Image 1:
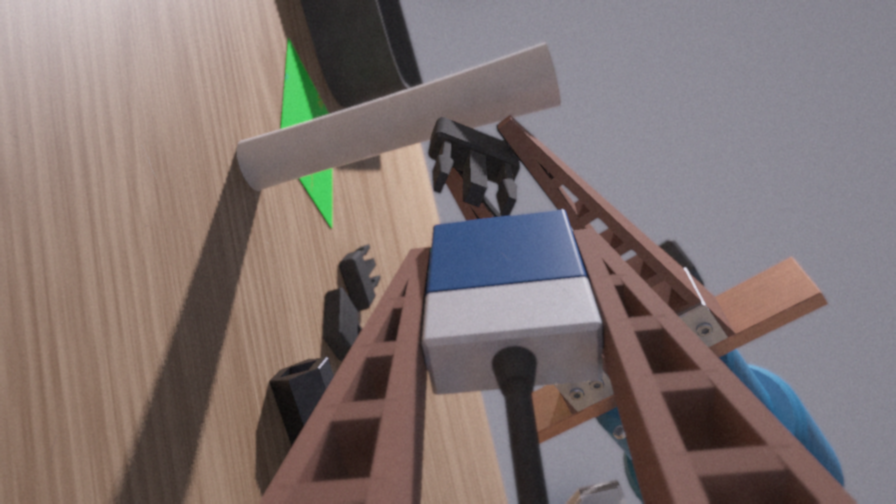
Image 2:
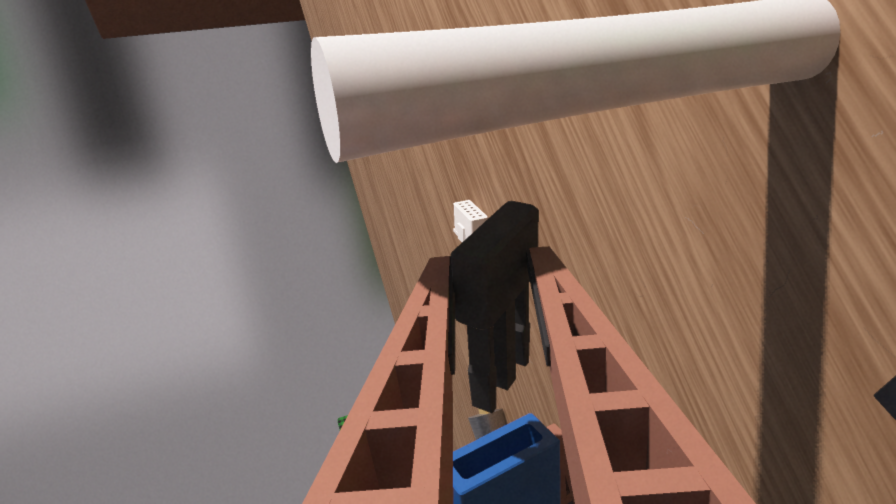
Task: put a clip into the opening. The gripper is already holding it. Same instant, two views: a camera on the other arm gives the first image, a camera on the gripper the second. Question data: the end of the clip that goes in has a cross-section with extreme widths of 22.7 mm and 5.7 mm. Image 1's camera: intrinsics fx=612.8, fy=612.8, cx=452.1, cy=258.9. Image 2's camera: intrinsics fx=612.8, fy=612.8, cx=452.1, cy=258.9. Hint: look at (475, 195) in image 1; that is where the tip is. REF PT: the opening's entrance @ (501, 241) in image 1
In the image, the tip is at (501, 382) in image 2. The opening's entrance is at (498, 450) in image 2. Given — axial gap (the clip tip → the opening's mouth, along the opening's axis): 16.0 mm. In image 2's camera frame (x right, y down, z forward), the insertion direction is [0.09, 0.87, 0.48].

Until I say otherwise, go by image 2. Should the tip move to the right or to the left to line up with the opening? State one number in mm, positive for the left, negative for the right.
+2.0
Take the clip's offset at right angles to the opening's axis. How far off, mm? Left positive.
-2.0 mm
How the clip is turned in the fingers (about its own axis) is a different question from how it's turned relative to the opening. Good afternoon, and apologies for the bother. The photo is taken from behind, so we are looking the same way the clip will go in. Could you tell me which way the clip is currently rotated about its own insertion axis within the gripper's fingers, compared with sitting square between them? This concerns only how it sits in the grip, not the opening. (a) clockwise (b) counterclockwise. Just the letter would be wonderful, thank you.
a
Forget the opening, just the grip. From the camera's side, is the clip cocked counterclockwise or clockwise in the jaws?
clockwise
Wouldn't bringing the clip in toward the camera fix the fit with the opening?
Yes
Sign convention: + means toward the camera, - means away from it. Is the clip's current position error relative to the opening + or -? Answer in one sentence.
The error is -.
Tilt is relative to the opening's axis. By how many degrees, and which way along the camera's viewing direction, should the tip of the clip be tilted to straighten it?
2.8° toward the camera
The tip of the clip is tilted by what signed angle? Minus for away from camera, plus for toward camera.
-2.8°
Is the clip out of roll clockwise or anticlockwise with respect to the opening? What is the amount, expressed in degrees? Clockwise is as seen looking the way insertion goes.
Anticlockwise, 28.9°
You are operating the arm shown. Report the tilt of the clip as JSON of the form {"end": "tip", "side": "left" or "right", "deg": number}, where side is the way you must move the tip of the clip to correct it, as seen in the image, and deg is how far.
{"end": "tip", "side": "right", "deg": 1.5}
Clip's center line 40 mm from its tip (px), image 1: (473, 146)
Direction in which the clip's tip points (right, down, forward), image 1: [-0.02, 0.47, -0.88]
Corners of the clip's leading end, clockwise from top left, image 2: (509, 355), (529, 361), (492, 413), (471, 405)
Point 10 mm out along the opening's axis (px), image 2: (495, 420)
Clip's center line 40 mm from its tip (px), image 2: (497, 243)
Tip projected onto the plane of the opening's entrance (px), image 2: (504, 430)
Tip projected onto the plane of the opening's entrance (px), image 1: (476, 225)
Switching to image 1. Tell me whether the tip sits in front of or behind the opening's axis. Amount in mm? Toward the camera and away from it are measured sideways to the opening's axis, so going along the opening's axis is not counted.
In front, 4.5 mm
